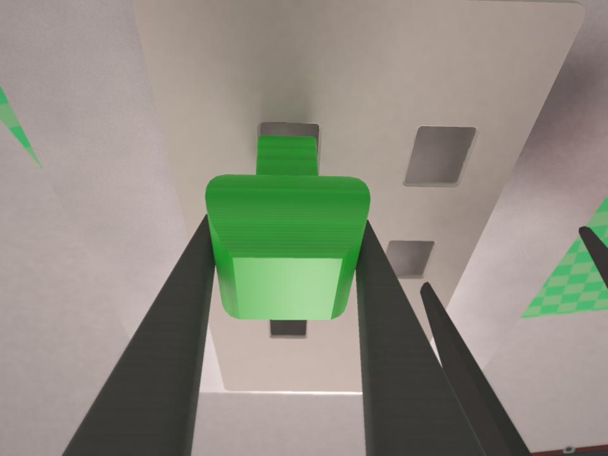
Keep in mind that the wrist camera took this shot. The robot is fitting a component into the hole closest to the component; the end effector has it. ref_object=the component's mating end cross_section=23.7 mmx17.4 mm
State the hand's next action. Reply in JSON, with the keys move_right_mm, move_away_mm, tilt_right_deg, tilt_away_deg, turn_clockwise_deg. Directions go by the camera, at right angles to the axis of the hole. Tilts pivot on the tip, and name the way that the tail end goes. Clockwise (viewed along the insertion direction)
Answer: {"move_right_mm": 1.0, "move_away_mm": 0.3, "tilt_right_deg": -1, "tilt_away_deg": -2, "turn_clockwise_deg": -1}
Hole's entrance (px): (289, 155)
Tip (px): (286, 163)
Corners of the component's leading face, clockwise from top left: (259, 135), (314, 136), (310, 188), (260, 187)
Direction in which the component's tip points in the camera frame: [-0.02, -0.78, 0.62]
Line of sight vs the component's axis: 44 deg
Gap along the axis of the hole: 4.2 mm
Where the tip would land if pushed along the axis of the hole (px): (286, 154)
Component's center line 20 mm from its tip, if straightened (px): (284, 209)
